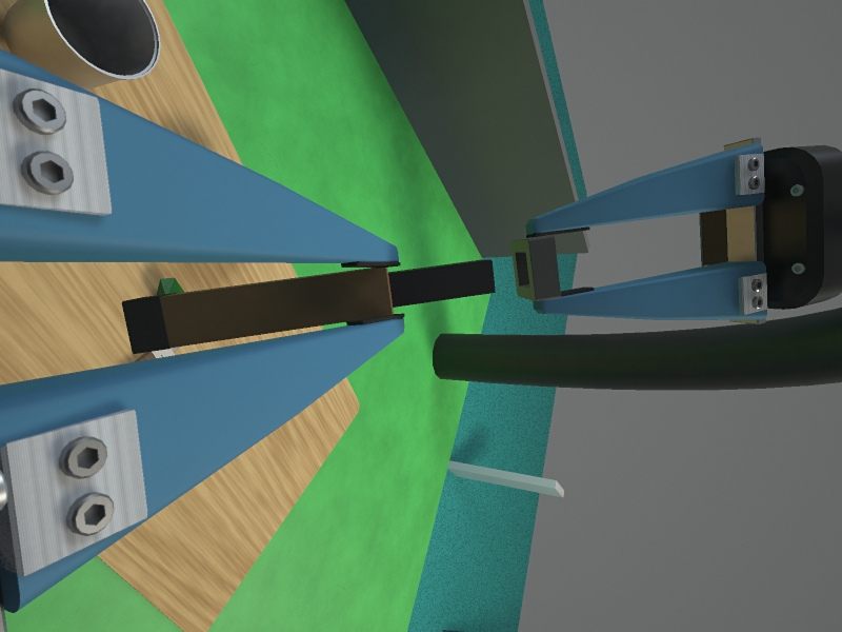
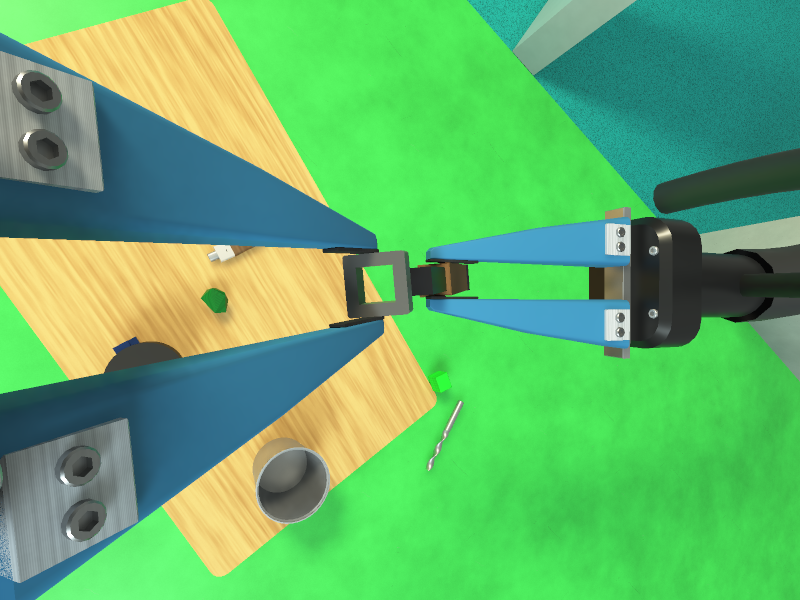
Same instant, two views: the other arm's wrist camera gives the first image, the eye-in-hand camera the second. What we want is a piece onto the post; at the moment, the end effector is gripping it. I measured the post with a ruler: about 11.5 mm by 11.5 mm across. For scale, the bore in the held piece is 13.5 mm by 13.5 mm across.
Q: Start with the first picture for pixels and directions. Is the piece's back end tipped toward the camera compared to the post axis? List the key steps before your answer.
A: Leading end at (522, 269)
10 mm back along its center line: (547, 265)
If it were straight, that would be at (546, 266)
The difference has a component of 0.8 px toward the camera
At about 1.1 px/mm, that's 0.8 / 1.1 = 0.7 mm
Its back end leans asin(0.7 / 10) = 4° that way, so its leading end points away from the camera
Answer: Yes
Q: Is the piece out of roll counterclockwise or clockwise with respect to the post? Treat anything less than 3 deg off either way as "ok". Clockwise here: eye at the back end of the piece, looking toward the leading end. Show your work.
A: Across its leading end, its midline runs from (518, 239) to (525, 299)
Matched to the post, that would run from (518, 239) to (525, 299)
So it's rolled about 0°
Answer: ok
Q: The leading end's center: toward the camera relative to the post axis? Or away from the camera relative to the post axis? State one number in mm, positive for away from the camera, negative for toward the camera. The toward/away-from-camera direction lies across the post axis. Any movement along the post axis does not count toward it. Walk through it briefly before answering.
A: The first picture: leading end at (522, 269), post at (488, 275)
The second picture: leading end at (381, 283), post at (418, 281)
Let g be the gap along the axis, d the offset away from the first picture's camera, and s the offset downward in the first picture
s ≈ -0.5 mm
In the first picture it looks 13.0 mm out along the axis: 0.95 g - 0.3 d = 13.0
In the second picture it looks 14.0 mm out along the axis: 0.22 g + 0.97 d - 0.08 s = 14.0
Solving: g = 17.0 mm, d = 10.5 mm
Answer: +10.5
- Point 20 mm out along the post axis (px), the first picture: (541, 268)
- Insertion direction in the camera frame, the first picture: [-0.98, 0.15, -0.16]
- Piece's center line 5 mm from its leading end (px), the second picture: (378, 284)
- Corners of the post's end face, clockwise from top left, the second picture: (403, 268), (430, 266), (433, 294), (405, 296)
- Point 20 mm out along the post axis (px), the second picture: (406, 282)
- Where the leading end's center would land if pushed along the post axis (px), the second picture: (393, 282)
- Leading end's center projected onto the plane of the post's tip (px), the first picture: (480, 275)
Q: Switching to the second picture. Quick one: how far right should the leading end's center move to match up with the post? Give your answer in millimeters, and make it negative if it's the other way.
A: +10.6
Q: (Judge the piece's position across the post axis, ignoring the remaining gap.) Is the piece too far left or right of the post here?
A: left
